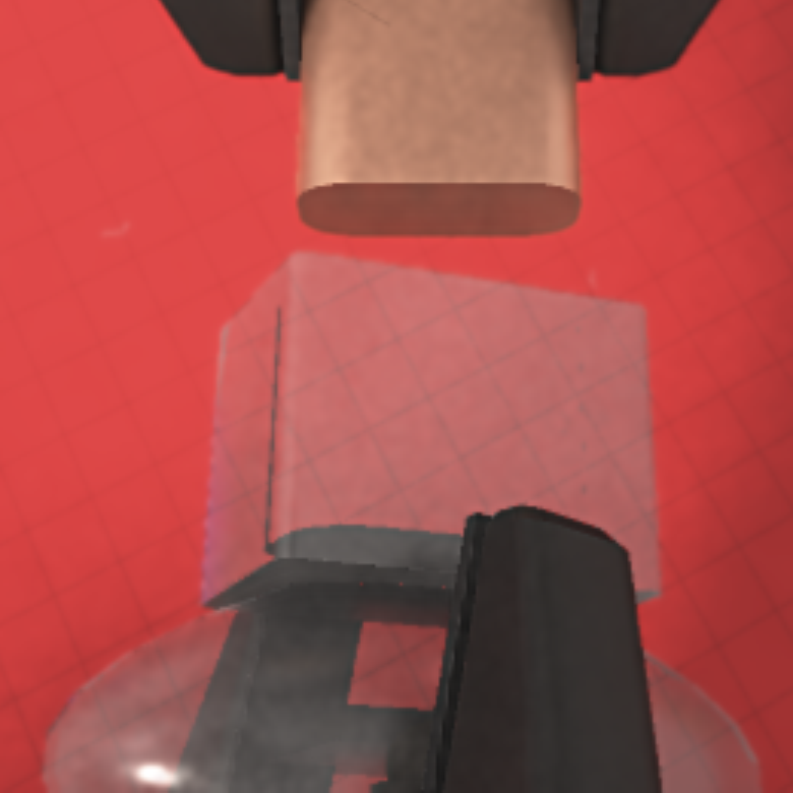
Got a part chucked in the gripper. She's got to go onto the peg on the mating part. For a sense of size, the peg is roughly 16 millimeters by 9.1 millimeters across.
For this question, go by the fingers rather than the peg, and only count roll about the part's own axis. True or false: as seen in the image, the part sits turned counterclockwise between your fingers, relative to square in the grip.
True
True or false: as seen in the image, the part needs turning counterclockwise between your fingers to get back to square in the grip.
False
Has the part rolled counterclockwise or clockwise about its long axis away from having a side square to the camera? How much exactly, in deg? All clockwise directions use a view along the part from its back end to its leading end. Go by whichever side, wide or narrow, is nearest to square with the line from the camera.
22 degrees clockwise
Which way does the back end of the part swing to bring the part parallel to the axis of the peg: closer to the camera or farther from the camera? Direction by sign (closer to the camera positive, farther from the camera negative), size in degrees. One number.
-3
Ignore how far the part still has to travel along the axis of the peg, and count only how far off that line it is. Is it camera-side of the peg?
No.
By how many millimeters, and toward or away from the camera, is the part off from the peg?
6.0 mm away from the camera.
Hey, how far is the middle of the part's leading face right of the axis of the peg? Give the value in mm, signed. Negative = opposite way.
-0.5
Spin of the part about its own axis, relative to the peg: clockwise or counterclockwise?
clockwise
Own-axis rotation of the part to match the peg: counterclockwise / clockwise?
counterclockwise
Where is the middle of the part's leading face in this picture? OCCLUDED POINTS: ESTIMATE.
(429, 315)
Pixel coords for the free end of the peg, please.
(439, 211)
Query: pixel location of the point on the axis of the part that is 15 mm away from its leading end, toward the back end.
(427, 582)
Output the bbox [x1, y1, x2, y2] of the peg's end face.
[295, 182, 581, 237]
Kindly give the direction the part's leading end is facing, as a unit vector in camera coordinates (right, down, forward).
[0.01, -0.87, 0.50]
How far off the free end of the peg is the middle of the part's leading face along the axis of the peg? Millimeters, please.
4.3 mm
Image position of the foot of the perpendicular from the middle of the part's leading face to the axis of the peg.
(439, 284)
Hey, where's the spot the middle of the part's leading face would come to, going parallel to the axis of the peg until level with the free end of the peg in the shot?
(429, 245)
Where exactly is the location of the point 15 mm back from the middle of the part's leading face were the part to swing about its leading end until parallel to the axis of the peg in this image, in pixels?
(428, 584)
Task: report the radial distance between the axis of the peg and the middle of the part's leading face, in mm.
6.0
